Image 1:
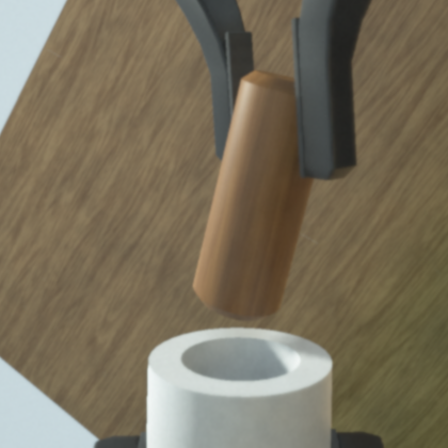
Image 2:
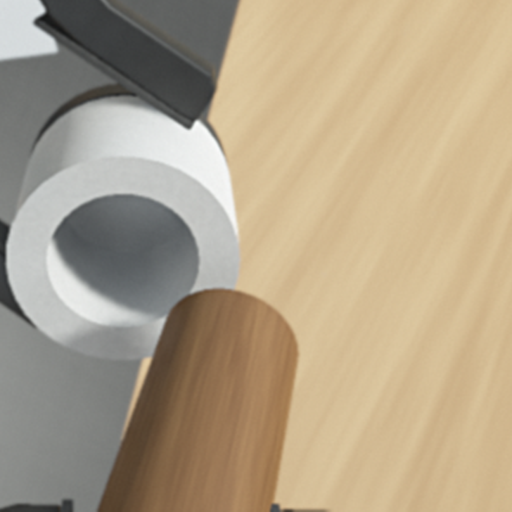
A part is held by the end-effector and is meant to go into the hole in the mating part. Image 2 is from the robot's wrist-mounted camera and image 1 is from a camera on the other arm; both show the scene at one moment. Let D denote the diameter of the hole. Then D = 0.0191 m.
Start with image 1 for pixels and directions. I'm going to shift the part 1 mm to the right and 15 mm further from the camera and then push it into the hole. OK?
Not yet. That move goes the wrong way. Tilt the part's rear end 12° to the left and 10° further from the camera, pivoting on its tip. Shift the part 1 mm to the right and 15 mm nearer to the camera. Then slide it straight in.
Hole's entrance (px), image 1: (240,357)
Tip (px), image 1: (234,303)
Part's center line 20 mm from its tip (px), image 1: (259,201)
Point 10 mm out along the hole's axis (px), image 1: (241,294)
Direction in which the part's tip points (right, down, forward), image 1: [-0.23, 0.96, 0.15]
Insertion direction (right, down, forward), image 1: [-0.02, 1.00, -0.01]
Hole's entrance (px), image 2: (123,261)
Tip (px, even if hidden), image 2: (232,333)
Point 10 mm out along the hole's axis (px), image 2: (120,310)
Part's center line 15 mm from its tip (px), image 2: (208,427)
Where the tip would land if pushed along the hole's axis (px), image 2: (230,312)
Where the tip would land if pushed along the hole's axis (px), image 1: (234,326)
